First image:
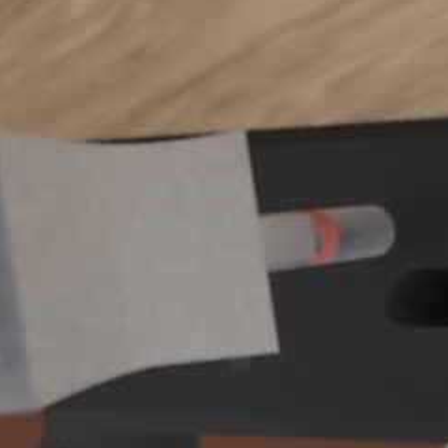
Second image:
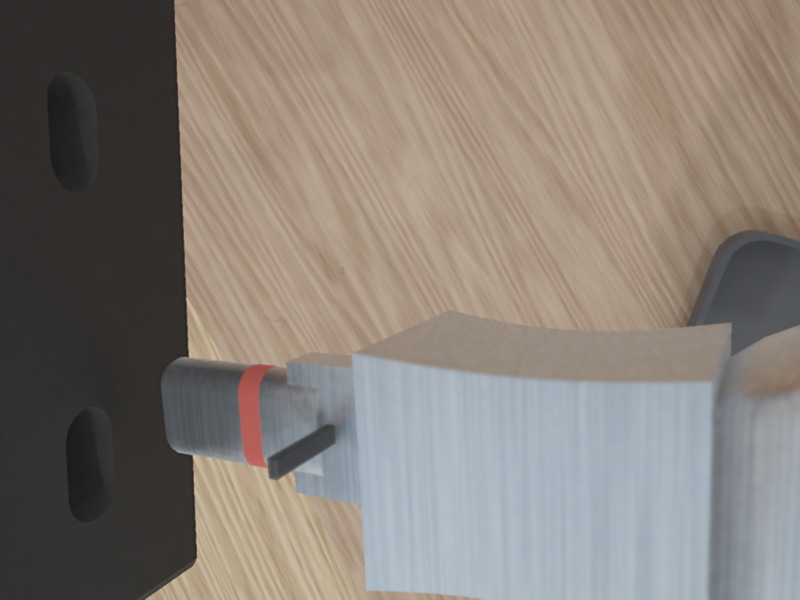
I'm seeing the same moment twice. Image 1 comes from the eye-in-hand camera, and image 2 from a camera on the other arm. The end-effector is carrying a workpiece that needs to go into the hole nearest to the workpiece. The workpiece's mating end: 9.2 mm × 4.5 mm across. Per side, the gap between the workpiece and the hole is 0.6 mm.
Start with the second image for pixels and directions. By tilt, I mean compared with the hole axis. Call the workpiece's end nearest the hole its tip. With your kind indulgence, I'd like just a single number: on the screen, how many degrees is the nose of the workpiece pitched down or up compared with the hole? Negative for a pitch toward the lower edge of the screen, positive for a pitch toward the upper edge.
+4°
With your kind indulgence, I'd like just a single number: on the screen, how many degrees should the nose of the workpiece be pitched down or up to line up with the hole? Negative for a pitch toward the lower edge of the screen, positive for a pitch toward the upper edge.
-4°
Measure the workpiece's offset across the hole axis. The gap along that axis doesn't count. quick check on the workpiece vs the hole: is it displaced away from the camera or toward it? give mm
away from the camera, 4.0 mm
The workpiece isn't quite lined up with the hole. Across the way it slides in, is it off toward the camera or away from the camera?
away
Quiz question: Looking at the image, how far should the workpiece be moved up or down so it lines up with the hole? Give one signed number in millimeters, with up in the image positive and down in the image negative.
-6.0 mm
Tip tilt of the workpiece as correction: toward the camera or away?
As correction, the tip should be tilted 8° toward the camera.
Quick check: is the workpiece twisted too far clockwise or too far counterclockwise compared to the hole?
counterclockwise
